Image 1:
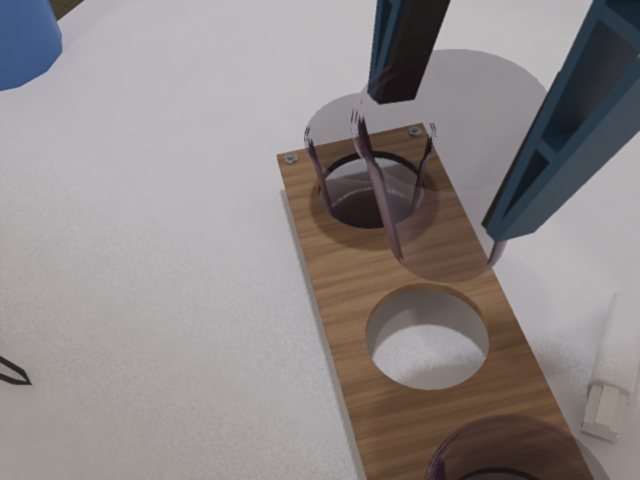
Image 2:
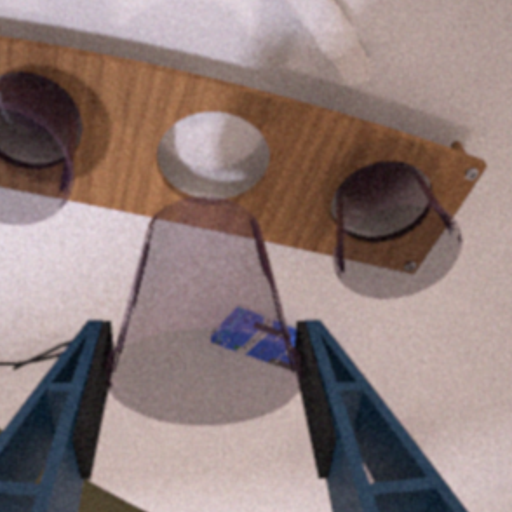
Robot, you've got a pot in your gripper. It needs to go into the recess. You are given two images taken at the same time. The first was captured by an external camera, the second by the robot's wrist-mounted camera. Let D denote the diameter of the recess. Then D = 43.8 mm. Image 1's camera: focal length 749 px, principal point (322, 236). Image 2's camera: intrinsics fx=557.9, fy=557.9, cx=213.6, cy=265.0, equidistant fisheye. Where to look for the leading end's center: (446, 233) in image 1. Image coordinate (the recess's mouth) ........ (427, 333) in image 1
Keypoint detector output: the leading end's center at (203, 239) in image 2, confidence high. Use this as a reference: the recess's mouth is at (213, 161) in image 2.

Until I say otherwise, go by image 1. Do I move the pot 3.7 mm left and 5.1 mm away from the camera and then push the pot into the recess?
No. That move goes the wrong way. Swing the pot's tail end 4° away from the camera, pivoting on its leading end. Shift the pot 3.7 mm left and 5.1 mm towards the camera. Then guide it straight in.
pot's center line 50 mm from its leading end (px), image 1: (451, 116)
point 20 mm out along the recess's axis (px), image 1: (429, 302)
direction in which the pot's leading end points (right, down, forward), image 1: [0.11, 0.58, 0.81]
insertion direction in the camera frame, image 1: [0.07, 0.63, 0.78]
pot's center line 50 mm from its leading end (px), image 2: (204, 383)
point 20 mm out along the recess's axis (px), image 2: (211, 193)
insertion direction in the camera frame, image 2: [0.02, -0.71, 0.70]
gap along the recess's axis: 50.5 mm
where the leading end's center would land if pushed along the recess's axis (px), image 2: (208, 148)
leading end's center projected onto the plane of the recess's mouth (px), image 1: (438, 322)
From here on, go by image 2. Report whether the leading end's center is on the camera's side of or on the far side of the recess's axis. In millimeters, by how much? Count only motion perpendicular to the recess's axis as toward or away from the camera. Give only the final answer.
camera's side, 6.0 mm
